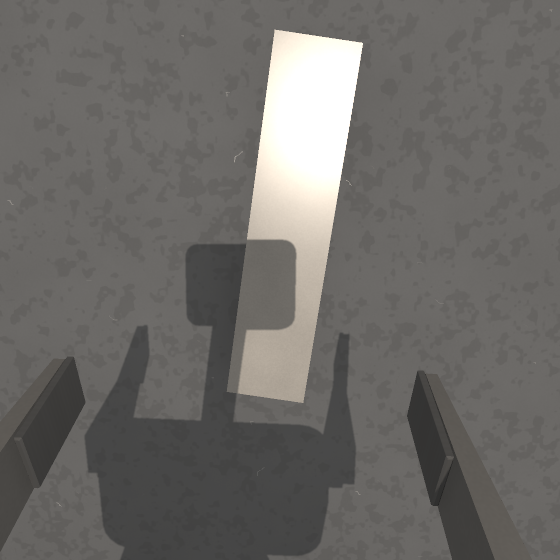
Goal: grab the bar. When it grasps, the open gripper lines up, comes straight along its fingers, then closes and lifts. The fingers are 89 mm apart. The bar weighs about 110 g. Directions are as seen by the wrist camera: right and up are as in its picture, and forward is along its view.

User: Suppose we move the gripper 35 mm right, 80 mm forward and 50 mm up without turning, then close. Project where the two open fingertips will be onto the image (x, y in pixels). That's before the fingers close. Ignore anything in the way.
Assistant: (238, 226) and (439, 234)

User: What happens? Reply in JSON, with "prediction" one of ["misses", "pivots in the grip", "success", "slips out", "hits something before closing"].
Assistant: {"prediction": "success"}

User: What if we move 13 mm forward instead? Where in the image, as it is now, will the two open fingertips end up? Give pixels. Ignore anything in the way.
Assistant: (100, 369) and (398, 382)

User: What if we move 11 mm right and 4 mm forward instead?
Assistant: (127, 376) and (449, 389)
